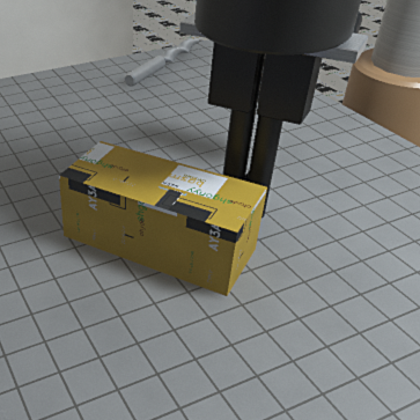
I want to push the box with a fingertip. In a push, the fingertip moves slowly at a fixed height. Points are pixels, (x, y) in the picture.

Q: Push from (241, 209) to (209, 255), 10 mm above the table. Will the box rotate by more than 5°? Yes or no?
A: Yes
